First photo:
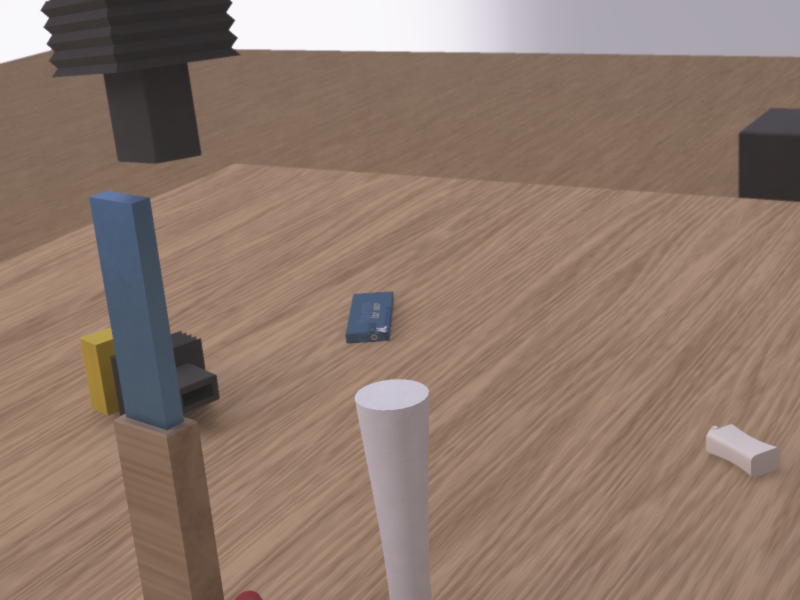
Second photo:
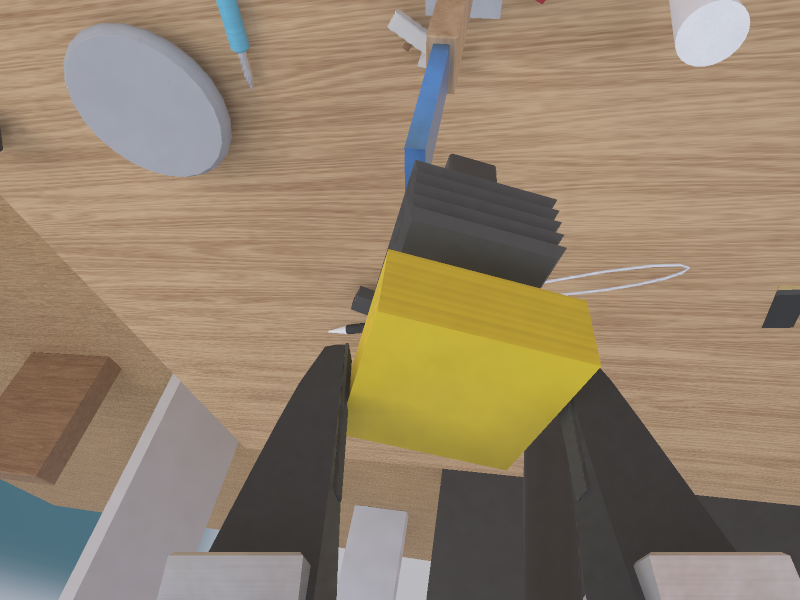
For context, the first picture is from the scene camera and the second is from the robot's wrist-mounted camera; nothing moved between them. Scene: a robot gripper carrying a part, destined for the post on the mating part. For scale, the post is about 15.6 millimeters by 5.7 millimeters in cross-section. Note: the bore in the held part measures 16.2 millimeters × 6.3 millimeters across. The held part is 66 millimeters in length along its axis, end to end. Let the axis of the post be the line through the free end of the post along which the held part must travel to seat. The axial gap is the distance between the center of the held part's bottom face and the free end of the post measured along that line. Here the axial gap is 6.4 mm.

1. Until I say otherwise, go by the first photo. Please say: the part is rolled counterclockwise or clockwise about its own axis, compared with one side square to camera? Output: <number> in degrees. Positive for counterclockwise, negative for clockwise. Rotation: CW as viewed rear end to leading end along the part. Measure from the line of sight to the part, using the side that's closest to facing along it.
25
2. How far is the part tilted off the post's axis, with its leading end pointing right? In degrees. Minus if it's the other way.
1
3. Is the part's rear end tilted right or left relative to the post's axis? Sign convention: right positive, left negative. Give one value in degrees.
-1
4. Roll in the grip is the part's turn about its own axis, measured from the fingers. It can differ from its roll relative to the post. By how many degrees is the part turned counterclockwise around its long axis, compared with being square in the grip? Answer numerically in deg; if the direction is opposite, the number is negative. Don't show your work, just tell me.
-16
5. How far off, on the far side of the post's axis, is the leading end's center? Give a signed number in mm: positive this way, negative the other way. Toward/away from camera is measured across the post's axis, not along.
7.3
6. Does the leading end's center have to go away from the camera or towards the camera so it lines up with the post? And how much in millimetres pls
Towards, 7.3 mm
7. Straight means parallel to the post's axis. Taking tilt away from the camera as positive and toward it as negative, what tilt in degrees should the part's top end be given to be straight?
-8°
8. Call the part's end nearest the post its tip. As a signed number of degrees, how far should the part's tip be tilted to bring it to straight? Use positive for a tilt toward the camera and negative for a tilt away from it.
-8°
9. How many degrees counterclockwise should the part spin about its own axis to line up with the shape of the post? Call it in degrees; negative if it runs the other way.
15
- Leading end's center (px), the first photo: [159, 158]
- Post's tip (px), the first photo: [119, 197]
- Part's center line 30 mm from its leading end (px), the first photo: [138, 33]
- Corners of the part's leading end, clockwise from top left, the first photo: [116, 161], [162, 153], [203, 155], [155, 164]
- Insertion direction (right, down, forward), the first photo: [0.08, 0.94, 0.34]
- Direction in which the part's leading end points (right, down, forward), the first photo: [0.12, 0.97, 0.22]
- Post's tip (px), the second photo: [414, 172]
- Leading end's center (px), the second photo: [459, 194]
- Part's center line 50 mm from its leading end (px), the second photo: [454, 336]
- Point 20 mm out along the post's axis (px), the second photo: [402, 222]
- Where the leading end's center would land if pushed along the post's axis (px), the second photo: [461, 179]
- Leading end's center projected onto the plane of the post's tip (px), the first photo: [163, 183]
